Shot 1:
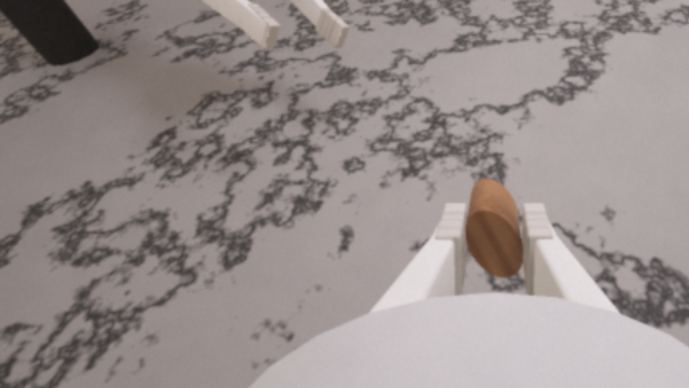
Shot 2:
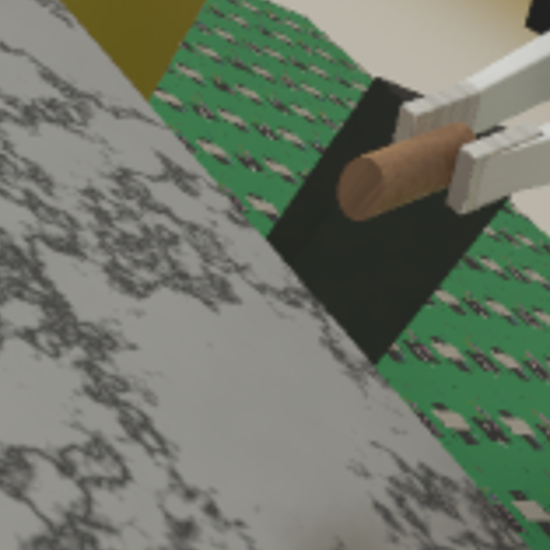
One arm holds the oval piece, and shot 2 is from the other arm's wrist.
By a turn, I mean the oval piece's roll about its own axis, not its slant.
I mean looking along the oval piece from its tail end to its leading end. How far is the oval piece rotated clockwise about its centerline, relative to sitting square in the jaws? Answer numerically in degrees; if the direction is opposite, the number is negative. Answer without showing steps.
-28
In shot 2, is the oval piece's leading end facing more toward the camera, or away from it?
Toward
